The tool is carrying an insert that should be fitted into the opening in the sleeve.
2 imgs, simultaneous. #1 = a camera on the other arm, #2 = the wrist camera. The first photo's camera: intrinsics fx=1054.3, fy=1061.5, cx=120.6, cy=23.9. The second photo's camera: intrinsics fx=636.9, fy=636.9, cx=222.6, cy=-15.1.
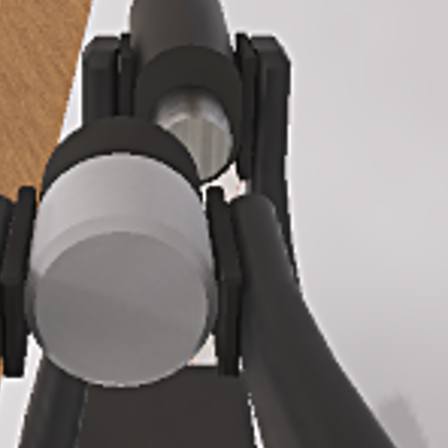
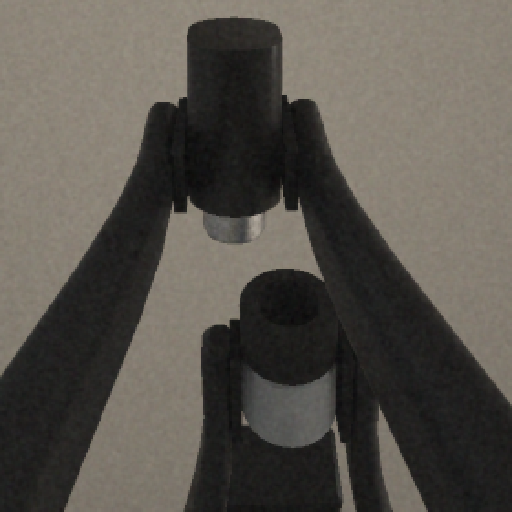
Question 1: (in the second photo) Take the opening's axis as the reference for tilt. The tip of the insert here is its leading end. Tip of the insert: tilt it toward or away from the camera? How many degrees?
Away, 7.2°
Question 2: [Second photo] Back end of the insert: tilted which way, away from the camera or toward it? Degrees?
Away from the camera, 7.2°
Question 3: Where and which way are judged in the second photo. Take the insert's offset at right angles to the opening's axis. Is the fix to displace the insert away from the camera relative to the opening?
Yes
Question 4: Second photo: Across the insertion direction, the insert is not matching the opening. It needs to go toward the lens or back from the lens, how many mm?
Back from the lens, 3.9 mm.
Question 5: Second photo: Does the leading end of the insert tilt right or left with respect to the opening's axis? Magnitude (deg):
left, 0.9 degrees
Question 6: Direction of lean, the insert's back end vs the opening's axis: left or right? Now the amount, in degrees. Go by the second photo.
right, 0.9 degrees
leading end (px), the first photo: (192, 150)
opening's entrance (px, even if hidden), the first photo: (121, 188)
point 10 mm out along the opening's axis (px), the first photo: (121, 151)
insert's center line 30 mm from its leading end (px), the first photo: (176, 48)
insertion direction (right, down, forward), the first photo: [0.00, 0.30, -0.95]
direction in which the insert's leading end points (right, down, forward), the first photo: [0.02, 0.41, -0.91]
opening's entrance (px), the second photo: (288, 301)
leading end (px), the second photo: (234, 228)
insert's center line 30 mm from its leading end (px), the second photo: (234, 51)
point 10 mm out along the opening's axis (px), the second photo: (288, 254)
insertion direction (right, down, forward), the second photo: [0.03, 0.96, 0.28]
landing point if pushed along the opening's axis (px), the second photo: (236, 317)
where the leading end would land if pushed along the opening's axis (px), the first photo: (203, 217)
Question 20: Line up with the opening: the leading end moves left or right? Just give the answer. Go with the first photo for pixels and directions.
left
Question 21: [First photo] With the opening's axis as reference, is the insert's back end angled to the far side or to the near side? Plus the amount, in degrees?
near side, 7.2 degrees
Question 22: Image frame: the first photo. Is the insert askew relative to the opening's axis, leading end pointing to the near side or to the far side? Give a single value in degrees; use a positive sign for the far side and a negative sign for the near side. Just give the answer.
7.2
